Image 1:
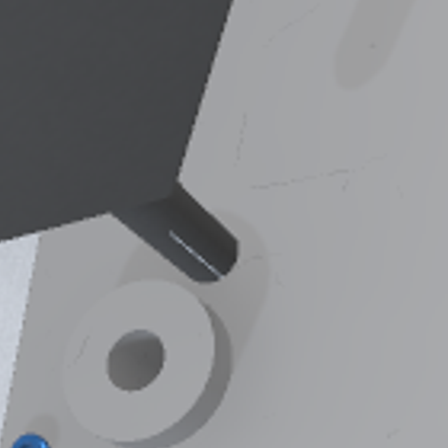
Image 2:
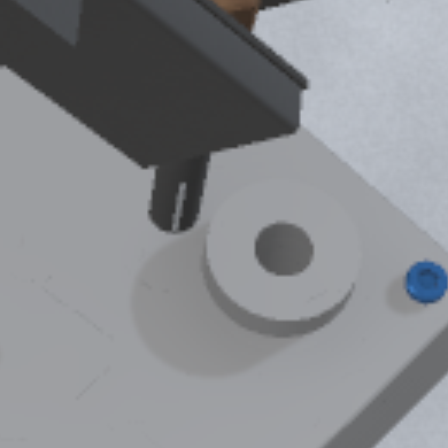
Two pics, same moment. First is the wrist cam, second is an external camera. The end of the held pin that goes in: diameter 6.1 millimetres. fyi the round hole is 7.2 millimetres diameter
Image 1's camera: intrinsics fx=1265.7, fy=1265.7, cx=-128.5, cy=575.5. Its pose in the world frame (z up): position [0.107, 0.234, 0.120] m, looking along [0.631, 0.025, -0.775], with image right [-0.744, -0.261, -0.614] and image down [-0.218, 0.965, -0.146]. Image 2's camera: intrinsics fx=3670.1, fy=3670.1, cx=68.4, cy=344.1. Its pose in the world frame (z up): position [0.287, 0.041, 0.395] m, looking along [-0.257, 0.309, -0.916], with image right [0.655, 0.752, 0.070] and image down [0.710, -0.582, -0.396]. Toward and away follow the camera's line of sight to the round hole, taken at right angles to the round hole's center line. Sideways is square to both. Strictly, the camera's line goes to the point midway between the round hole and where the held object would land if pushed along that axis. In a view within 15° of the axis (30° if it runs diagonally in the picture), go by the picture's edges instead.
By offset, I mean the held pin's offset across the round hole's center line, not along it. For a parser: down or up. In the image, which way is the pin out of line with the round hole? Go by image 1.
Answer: up
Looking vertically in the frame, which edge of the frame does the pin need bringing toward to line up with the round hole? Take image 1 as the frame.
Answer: The bottom edge
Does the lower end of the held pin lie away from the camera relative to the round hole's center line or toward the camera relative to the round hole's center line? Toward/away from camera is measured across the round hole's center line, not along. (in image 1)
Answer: Toward
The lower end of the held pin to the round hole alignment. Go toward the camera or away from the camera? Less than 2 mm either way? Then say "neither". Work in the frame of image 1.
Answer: Away
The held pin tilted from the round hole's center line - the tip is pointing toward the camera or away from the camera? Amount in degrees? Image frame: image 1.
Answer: Away, 1 degree
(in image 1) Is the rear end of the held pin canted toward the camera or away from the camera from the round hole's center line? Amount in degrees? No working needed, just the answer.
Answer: Toward, 1 degree
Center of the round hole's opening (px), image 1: (135, 360)
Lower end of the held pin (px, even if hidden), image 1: (213, 257)
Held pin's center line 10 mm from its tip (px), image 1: (174, 223)
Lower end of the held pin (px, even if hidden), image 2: (173, 213)
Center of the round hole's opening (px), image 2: (283, 249)
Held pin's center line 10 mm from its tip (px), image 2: (180, 175)
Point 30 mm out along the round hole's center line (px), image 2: (316, 139)
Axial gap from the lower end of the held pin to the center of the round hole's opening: 7.2 mm
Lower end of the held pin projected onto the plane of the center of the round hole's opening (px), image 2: (167, 239)
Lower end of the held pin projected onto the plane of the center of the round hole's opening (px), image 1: (240, 280)
